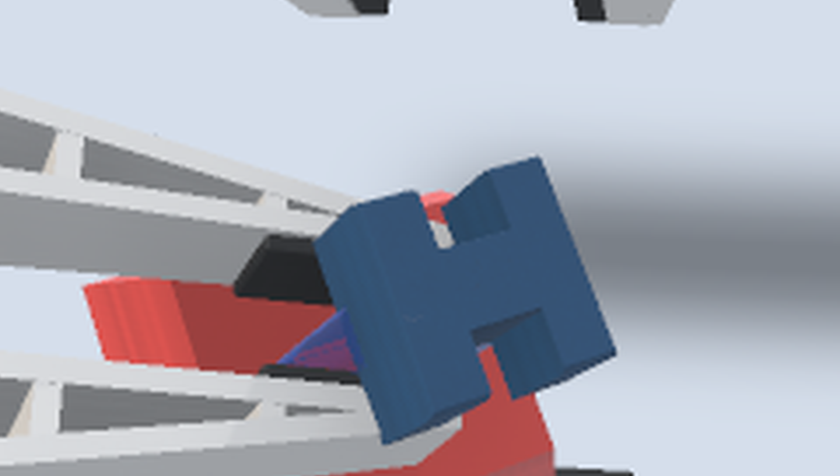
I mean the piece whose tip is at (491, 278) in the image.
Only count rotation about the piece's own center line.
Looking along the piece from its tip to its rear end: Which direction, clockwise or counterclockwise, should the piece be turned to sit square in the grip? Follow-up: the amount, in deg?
Clockwise, 22°
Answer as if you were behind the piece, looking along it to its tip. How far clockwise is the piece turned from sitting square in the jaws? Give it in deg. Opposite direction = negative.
22
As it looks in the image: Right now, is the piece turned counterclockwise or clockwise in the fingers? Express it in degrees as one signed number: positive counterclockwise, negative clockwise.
22
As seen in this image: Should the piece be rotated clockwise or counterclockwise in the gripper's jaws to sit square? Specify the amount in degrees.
Clockwise, 22°
